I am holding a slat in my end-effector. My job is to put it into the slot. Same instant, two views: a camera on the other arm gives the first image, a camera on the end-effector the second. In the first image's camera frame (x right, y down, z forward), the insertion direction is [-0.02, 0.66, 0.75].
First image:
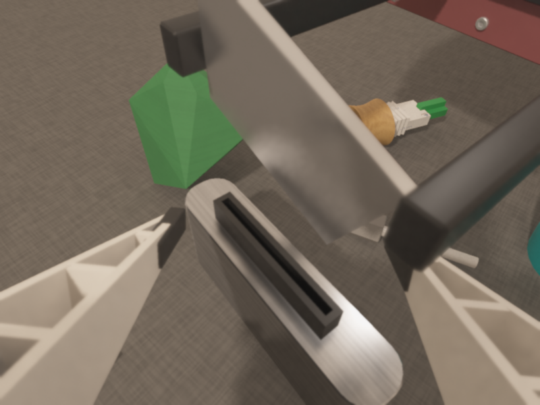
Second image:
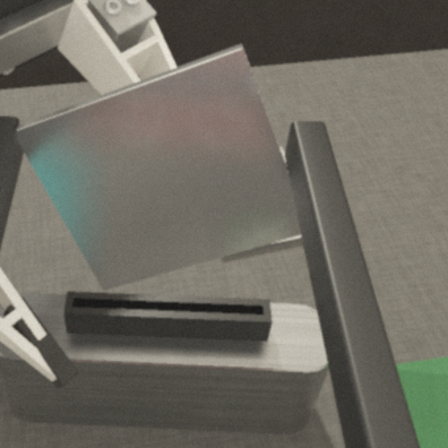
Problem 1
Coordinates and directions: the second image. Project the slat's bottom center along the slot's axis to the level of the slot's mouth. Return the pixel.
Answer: (195, 322)
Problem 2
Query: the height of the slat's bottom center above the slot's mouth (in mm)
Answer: 29
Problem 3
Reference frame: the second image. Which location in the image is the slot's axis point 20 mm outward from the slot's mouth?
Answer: (169, 264)
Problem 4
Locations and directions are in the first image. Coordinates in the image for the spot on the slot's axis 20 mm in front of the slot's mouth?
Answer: (272, 211)
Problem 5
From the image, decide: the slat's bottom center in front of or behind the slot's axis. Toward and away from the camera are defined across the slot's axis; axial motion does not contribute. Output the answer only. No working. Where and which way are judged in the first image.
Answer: Behind
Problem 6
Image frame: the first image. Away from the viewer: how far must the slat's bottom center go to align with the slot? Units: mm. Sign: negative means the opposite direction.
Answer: -10
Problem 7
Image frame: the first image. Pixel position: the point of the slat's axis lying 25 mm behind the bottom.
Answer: (280, 129)
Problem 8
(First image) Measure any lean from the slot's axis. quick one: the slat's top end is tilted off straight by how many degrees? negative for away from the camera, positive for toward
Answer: +27°
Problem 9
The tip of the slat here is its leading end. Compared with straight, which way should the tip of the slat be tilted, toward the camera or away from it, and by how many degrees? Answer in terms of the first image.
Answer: Toward the camera, 27°
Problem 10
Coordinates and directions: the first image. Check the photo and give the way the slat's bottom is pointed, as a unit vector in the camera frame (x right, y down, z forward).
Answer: [-0.09, 0.24, 0.97]
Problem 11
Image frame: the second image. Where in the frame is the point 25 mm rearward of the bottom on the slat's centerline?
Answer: (165, 181)
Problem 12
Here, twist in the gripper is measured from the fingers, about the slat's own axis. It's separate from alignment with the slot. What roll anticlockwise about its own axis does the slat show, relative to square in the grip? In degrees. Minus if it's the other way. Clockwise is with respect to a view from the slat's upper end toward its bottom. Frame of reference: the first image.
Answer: -3
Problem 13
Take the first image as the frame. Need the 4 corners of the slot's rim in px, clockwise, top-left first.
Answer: (221, 201), (228, 197), (333, 309), (325, 316)
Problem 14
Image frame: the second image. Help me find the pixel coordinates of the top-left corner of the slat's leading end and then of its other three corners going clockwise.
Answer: (104, 283), (308, 226), (310, 232), (103, 291)
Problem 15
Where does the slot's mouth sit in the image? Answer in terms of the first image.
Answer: (271, 249)
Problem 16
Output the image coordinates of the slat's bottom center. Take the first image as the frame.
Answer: (270, 165)
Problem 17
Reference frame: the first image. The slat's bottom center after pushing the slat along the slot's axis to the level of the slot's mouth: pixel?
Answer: (268, 226)
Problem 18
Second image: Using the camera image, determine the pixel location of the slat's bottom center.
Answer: (202, 259)
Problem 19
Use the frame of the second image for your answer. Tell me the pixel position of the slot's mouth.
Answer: (167, 306)
